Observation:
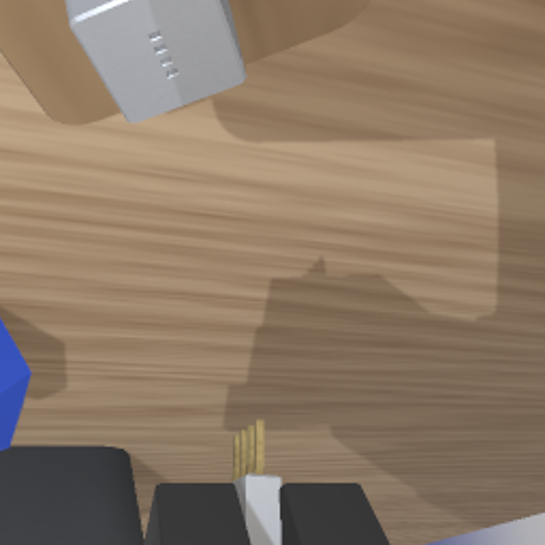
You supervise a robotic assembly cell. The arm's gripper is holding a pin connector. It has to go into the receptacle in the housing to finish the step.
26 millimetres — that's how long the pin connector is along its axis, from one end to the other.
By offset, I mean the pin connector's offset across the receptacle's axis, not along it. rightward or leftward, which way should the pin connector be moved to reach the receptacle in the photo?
leftward

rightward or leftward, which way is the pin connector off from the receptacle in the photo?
rightward

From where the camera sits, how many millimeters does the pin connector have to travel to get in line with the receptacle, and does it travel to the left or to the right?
1 mm, to the left

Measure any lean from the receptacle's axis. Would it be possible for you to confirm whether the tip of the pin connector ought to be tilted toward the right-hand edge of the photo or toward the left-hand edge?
It ought to be tilted toward the left-hand edge.

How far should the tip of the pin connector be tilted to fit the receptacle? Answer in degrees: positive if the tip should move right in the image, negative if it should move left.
-12°

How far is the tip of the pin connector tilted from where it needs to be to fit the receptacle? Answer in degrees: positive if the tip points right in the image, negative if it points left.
+12°

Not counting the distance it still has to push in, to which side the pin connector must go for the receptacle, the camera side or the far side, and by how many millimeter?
To the camera side, 6 mm.

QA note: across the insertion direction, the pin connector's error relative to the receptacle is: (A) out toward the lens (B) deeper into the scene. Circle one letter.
B
